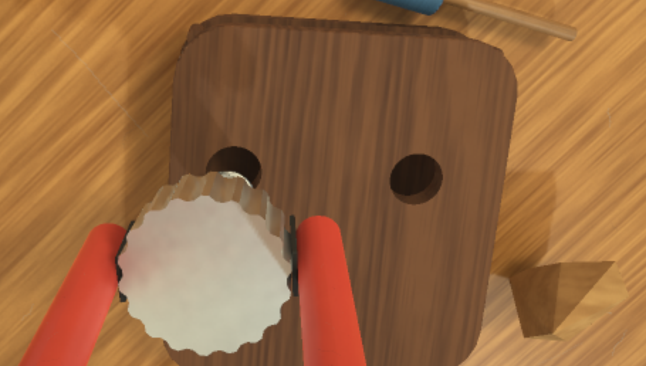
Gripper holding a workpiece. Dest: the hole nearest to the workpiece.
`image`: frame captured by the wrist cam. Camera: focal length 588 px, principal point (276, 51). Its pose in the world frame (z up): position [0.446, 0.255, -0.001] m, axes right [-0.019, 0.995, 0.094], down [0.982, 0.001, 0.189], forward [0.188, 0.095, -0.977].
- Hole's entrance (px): (233, 173)
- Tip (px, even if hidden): (227, 195)
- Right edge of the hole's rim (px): (261, 171)
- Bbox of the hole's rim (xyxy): [205, 146, 261, 199]
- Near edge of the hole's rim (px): (232, 146)
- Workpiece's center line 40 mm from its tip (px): (206, 270)
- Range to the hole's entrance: 18.1 cm
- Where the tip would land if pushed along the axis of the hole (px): (227, 185)
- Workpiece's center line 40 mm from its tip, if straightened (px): (229, 271)
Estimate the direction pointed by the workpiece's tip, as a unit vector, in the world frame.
[0.01, 0.13, -0.99]
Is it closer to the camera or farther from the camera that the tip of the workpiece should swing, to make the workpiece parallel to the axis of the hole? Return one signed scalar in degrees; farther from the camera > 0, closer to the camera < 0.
-1
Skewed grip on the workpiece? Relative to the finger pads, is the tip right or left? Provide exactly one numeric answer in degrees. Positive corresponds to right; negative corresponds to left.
2
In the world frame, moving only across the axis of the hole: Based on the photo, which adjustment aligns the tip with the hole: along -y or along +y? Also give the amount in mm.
+y, 2.0 mm
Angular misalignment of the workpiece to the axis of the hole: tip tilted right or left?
Right
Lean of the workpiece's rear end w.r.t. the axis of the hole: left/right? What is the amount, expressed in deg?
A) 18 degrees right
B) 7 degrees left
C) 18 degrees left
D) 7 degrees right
B
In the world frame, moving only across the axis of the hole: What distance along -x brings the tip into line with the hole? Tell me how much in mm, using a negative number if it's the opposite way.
4.0
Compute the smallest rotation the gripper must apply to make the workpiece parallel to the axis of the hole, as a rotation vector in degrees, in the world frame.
[-7, 0, 0]
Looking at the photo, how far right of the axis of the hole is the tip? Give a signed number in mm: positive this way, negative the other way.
-2.1
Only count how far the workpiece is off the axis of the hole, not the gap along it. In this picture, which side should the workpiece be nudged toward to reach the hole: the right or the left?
It should be nudged toward the right.
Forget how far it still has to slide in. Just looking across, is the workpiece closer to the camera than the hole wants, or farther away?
farther away
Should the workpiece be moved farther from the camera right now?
No
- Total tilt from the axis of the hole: 7 degrees
